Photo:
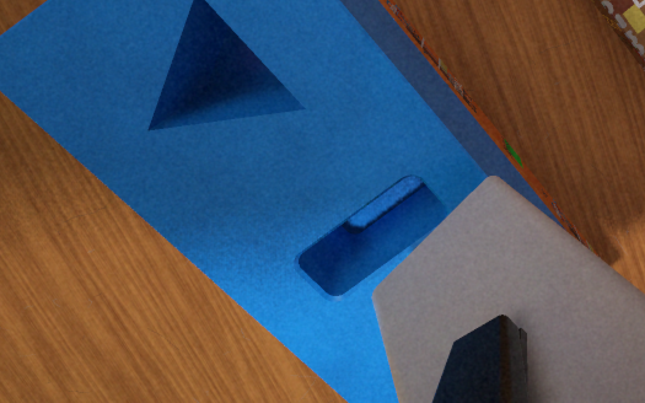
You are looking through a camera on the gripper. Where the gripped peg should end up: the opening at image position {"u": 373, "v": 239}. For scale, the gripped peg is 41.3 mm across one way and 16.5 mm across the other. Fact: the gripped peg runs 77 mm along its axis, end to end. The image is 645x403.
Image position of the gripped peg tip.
(453, 252)
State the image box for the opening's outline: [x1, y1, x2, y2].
[291, 173, 452, 303]
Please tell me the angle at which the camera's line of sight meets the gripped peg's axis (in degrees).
29°
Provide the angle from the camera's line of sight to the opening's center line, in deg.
34°
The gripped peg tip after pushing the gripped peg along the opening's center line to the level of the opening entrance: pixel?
(453, 213)
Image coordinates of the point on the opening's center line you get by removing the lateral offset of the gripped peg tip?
(362, 282)
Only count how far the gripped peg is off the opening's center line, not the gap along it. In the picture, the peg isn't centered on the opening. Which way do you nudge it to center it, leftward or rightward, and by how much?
Leftward, 21.3 mm
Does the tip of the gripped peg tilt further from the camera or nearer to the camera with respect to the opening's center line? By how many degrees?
further, 12°
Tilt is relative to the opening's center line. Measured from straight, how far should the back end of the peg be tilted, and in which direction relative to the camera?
12°, away from the camera
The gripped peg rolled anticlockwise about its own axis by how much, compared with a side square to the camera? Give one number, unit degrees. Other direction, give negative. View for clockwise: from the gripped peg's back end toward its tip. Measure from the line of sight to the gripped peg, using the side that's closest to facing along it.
9
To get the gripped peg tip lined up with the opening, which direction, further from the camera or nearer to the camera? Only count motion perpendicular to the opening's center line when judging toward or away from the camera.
further
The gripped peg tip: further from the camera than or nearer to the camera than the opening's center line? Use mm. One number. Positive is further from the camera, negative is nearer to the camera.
-9.4
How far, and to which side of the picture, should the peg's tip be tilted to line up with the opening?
14° to the right
